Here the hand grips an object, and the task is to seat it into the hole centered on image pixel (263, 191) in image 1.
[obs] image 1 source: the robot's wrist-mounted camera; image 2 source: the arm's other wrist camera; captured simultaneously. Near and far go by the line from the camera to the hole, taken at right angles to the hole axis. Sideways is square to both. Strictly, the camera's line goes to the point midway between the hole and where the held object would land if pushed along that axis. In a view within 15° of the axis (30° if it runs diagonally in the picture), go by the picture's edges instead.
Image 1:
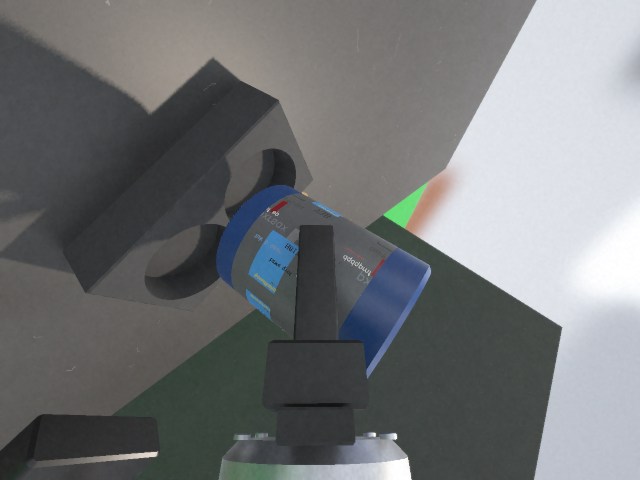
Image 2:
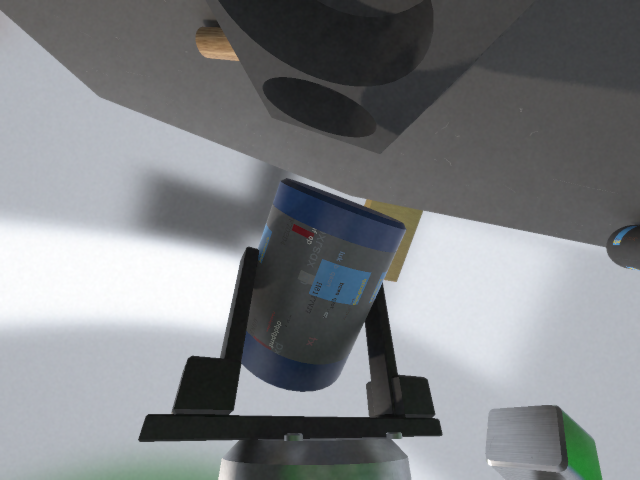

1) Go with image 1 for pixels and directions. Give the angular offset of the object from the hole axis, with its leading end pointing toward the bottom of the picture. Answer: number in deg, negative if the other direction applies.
5

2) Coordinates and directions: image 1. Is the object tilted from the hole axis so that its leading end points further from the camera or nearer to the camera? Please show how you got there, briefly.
Leading end at x=261, y=235
50 mm back along its center line: x=335, y=285
If it were straight, that would be at x=328, y=292
The difference has a component of 1.5 px further from the camera
At about 0.57 px/mm, that's 1.5 / 0.57 = 2.6 mm
Its back end leans asin(2.6 / 50) = 3° that way, so its leading end points nearer to the camera
Answer: nearer

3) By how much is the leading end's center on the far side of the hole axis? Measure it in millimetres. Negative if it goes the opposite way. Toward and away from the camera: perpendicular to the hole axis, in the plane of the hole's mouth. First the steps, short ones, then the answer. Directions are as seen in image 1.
Image 1: leading end at x=261, y=235, hole at x=263, y=191
Image 2: leading end at x=344, y=200, hole at x=320, y=112
Let g be the gap along the axis, d the offset away from image 1's camera, and s the offset downward in image 1
s ≈ 22.3 mm
In image 1 it looks 12.8 mm out along the axis: 0.77 g + 0.64 d - 0.05 s = 12.8
In image 2 it looks 23.1 mm across the axis (right is positive): -0.98 d - 0.22 s = 23.1
Solving: g = 41.8 mm, d = -28.6 mm
Answer: -28.6
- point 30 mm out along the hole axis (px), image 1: x=292, y=212
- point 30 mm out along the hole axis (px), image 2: x=303, y=166
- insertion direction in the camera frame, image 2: [0.31, -0.94, -0.11]
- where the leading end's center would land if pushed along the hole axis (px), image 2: x=374, y=110
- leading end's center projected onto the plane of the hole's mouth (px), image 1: x=218, y=197
